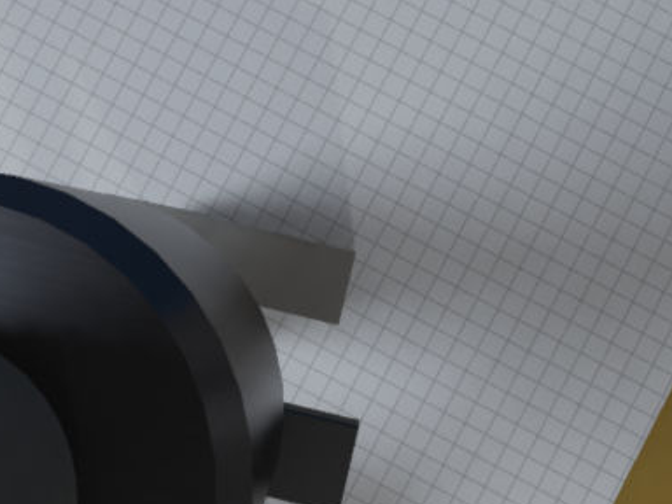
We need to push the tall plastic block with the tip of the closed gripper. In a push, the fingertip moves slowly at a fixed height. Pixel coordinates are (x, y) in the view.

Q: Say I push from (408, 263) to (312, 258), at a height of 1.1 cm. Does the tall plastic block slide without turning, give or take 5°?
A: Yes
